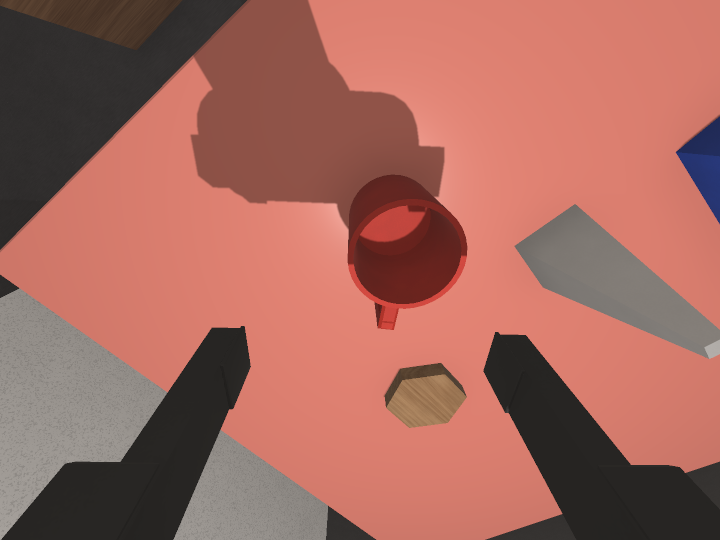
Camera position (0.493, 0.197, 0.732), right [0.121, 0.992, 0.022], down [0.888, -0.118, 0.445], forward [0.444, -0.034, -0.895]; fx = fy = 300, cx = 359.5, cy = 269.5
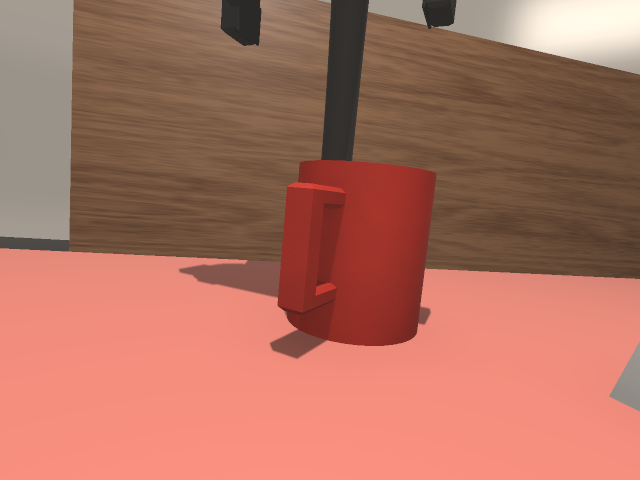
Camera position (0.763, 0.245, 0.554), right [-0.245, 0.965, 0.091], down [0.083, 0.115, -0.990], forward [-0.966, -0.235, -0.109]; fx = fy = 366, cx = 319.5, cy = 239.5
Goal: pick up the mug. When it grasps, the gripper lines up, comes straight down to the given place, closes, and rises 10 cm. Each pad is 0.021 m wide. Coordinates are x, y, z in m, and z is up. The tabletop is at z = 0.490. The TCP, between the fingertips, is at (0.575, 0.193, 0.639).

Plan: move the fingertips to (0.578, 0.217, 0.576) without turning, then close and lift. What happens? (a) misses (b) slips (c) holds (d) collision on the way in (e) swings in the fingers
a

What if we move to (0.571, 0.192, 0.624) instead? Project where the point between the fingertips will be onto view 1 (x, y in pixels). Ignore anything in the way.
(365, 319)

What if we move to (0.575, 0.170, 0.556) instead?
(327, 266)

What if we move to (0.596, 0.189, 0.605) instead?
(363, 337)

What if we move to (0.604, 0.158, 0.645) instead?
(297, 420)
